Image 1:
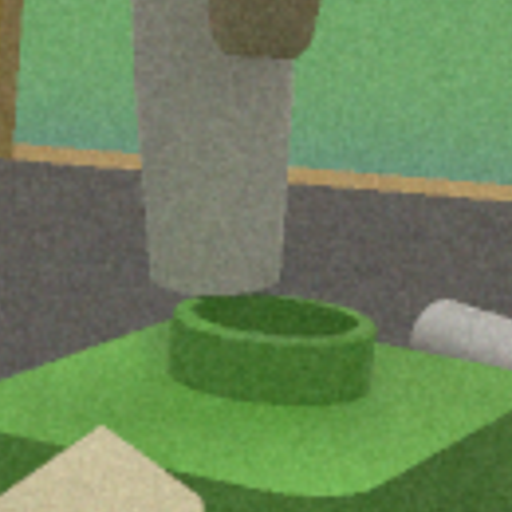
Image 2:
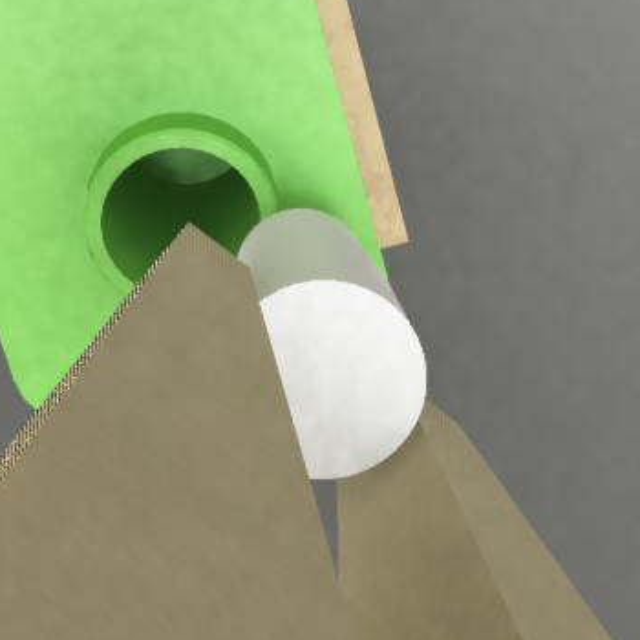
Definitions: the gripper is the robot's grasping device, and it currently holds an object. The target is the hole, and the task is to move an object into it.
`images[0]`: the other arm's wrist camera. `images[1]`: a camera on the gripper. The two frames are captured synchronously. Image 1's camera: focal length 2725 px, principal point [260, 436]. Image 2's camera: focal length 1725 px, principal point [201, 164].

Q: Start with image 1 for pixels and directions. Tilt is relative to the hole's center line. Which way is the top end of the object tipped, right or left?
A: It's tipped left.
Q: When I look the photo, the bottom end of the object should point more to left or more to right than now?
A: left
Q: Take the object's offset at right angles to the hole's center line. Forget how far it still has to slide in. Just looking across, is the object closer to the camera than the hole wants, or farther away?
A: farther away
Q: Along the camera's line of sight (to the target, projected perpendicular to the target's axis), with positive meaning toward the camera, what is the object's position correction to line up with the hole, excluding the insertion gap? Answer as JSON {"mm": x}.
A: {"mm": 10.9}
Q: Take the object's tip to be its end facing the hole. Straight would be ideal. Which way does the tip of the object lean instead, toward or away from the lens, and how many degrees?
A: Away from the lens, 6°
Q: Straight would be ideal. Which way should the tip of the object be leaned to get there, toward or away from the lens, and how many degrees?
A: Toward the lens, 6°
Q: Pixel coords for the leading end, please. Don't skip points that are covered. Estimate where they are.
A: [215, 275]
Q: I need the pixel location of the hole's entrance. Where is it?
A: [275, 315]
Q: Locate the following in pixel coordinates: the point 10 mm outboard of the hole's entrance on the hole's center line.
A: [284, 210]
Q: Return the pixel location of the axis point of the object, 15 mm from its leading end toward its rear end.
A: [214, 124]
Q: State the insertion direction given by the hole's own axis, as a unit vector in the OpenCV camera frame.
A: [-0.09, 0.96, 0.27]
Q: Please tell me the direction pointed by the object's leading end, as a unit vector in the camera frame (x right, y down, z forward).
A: [0.00, 0.93, 0.36]
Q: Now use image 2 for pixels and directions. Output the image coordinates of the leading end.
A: [300, 271]
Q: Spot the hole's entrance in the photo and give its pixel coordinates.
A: [180, 224]
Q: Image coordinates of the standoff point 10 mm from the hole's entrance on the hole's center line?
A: [178, 261]
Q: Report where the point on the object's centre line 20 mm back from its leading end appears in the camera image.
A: [311, 326]
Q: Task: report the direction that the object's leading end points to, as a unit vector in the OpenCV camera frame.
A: [0.01, -0.17, 0.98]
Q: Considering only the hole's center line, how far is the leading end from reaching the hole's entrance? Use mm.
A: 1.0 mm
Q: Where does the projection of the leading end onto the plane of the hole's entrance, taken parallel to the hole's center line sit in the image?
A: [299, 267]
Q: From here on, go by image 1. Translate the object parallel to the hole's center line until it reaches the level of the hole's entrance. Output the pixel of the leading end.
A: [214, 285]
